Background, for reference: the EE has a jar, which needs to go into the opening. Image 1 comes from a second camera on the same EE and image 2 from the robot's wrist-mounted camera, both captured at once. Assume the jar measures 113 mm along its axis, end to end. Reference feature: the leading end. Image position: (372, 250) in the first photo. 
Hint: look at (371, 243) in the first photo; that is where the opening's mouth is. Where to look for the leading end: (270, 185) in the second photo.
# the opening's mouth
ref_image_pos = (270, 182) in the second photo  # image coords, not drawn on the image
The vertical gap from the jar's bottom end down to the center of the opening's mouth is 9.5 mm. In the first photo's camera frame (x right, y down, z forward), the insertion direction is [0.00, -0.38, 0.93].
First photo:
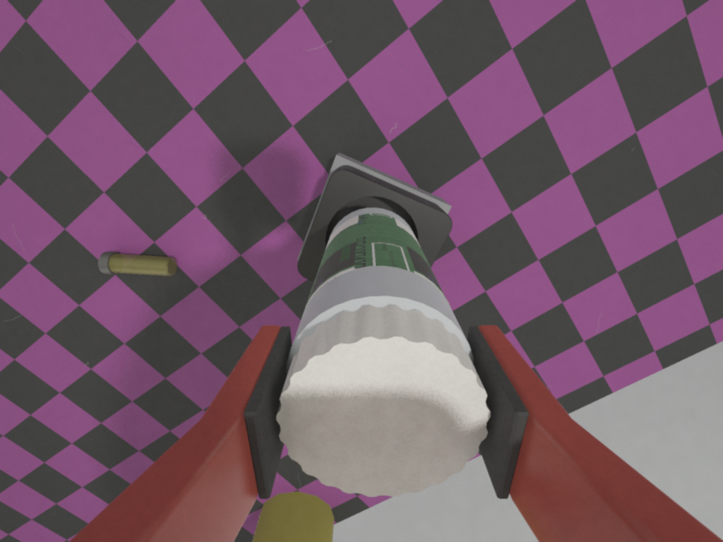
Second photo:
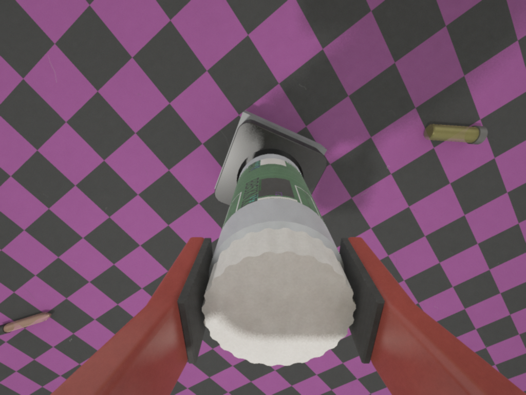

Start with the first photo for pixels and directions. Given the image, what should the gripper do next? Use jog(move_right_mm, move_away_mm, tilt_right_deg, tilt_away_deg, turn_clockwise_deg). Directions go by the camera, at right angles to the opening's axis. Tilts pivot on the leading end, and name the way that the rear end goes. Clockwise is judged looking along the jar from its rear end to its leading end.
jog(0.1, -1.1, 0, 0, 0)
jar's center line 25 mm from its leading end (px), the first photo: (373, 268)
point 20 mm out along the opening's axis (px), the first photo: (372, 255)
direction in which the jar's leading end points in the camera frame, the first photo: [0.00, -0.38, 0.93]
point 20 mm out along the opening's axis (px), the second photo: (270, 191)
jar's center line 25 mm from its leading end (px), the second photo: (271, 198)
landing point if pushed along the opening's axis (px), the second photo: (270, 180)
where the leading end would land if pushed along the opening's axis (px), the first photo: (371, 245)
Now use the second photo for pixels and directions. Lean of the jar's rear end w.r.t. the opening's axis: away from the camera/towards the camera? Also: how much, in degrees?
0°
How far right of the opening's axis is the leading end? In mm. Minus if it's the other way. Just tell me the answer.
0.1
